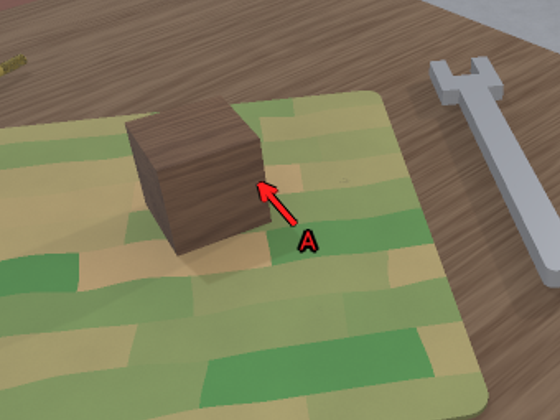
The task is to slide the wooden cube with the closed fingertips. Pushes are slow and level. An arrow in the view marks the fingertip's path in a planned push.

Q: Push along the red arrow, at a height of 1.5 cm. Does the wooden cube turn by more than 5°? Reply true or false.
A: true
